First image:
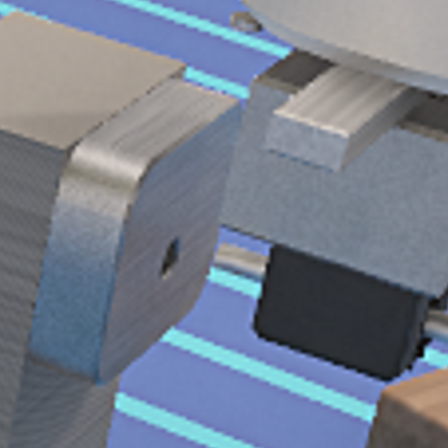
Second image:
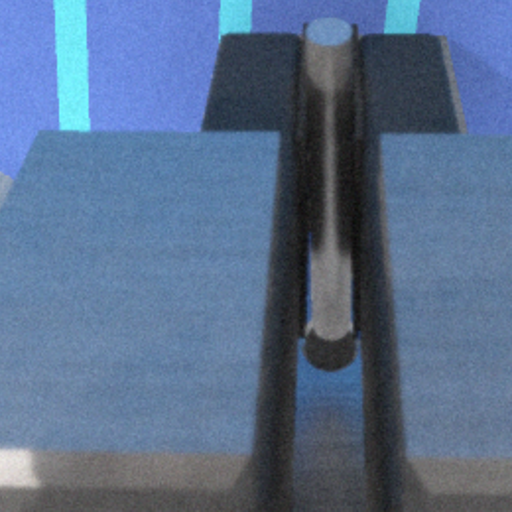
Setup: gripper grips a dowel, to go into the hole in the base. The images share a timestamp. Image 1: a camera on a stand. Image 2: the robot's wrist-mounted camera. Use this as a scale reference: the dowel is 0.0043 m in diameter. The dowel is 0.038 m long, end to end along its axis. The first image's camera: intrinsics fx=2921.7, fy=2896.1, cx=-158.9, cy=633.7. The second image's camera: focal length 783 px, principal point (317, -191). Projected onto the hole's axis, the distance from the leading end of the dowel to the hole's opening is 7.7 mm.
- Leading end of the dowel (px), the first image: (219, 255)
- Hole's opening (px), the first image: (170, 258)
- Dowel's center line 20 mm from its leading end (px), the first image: (340, 294)
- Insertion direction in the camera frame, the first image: [-0.87, -0.35, 0.33]
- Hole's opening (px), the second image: (330, 342)
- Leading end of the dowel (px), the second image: (331, 321)
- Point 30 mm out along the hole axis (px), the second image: (330, 139)
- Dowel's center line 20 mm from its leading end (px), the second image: (330, 181)
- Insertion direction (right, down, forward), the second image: [0.01, 0.94, 0.34]
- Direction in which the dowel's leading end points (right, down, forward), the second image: [0.01, 0.94, 0.35]
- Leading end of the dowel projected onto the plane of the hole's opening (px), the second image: (331, 369)
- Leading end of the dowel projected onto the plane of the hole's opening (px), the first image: (174, 240)
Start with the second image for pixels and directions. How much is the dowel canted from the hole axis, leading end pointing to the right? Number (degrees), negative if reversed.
0.4
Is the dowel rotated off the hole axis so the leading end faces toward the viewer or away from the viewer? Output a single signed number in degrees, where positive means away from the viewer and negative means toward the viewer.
0.6
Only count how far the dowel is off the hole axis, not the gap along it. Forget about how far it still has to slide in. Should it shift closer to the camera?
No
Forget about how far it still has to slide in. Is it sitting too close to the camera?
Yes
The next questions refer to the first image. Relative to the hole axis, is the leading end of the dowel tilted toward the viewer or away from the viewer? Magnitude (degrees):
0.1° toward
